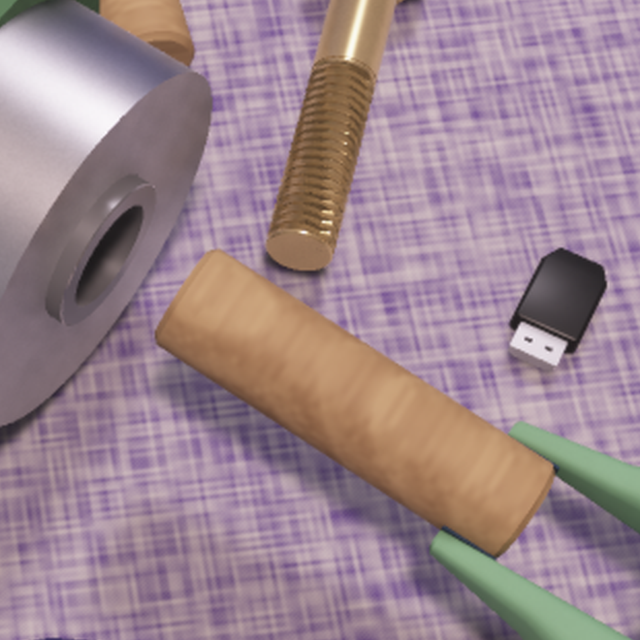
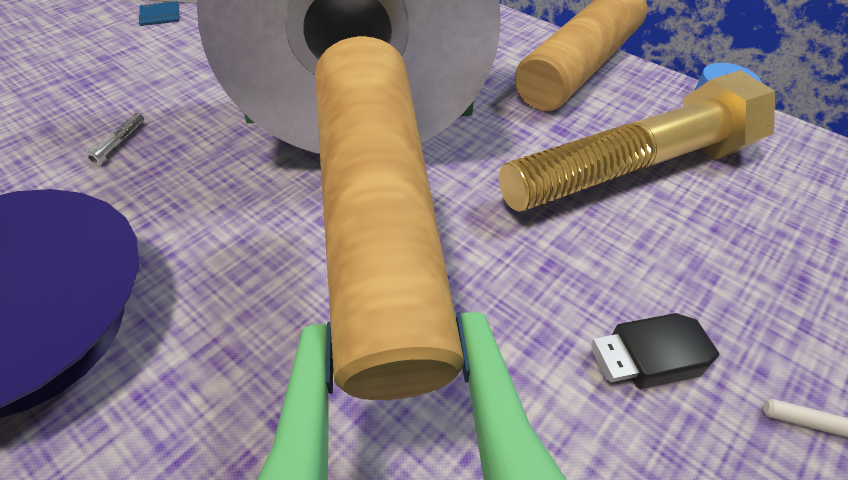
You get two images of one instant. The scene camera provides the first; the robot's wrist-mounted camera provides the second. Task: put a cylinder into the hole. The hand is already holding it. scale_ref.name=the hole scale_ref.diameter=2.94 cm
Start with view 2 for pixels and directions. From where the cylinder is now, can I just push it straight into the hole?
Not yet. Tilt the cylinder's tail end 4 degrees left and 9 degrees to the near side, pivoting on its tip. Shift the cylinder 4 mm left and 3 mm to the near side. Then guide it straight in.
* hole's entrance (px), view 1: (109, 256)
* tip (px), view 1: (181, 292)
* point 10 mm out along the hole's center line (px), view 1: (142, 276)
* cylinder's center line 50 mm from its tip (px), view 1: (350, 402)
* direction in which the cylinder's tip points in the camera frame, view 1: [-0.83, -0.55, 0.09]
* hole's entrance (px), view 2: (347, 32)
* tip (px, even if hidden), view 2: (360, 71)
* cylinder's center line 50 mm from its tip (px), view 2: (376, 196)
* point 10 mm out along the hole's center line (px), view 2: (348, 47)
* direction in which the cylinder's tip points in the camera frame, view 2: [-0.14, -0.83, 0.54]
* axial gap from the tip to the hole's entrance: 20 mm
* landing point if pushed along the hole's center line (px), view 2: (359, 40)
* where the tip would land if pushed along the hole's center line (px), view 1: (117, 252)

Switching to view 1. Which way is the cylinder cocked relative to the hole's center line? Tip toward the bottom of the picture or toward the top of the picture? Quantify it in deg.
up, 1 degree
